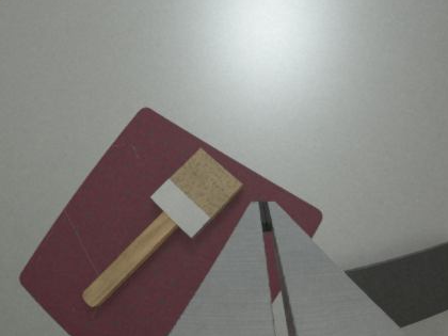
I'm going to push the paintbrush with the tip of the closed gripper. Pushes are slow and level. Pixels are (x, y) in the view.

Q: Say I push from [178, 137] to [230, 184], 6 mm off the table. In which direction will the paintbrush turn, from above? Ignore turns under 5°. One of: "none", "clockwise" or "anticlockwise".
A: clockwise
